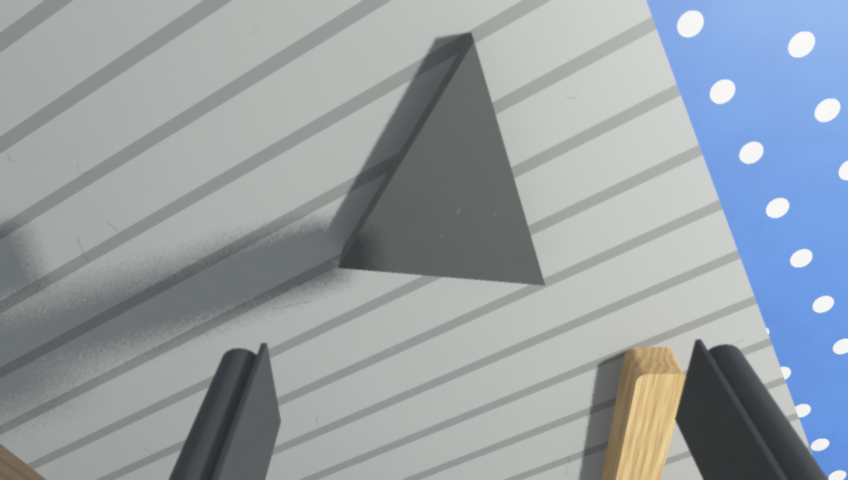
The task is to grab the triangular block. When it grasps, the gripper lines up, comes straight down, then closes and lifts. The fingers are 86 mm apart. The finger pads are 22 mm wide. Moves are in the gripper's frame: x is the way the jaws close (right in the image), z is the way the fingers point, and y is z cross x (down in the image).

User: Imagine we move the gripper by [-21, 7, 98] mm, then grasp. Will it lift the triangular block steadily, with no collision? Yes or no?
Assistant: No
